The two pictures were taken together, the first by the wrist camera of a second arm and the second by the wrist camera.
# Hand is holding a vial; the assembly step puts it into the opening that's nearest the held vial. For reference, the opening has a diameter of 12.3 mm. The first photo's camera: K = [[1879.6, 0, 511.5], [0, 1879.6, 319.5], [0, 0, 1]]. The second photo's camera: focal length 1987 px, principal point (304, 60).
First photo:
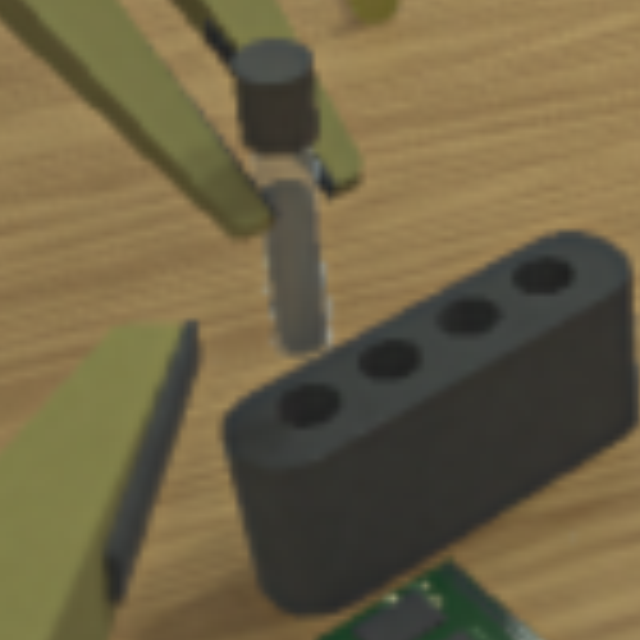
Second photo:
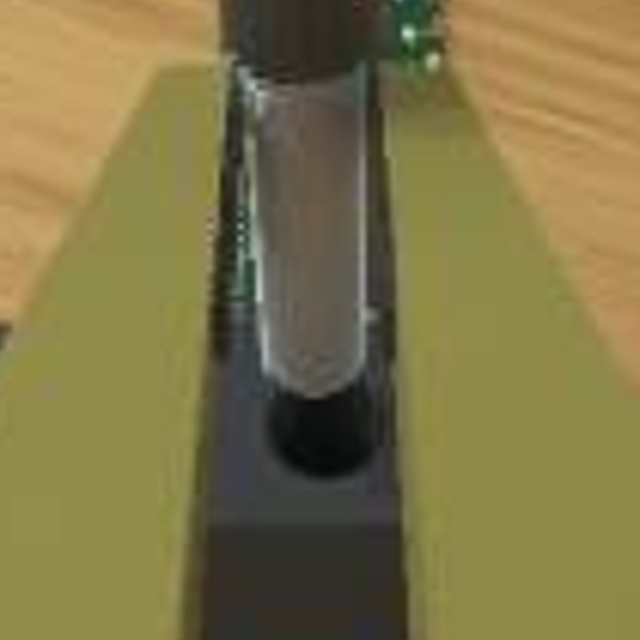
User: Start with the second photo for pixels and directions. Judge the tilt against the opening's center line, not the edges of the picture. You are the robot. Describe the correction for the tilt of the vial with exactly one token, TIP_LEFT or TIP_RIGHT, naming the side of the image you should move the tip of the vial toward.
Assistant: TIP_LEFT
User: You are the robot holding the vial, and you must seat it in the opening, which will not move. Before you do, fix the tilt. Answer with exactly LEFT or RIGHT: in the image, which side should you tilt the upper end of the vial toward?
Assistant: RIGHT
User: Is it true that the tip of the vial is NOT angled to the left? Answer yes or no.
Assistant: yes
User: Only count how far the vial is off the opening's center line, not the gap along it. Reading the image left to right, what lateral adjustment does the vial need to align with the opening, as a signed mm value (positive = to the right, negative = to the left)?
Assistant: +1 mm
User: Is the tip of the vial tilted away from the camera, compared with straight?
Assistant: No
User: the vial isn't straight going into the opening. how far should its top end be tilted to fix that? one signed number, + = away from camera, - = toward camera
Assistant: -6°
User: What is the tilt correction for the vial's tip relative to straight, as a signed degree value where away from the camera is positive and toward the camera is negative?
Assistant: +6°
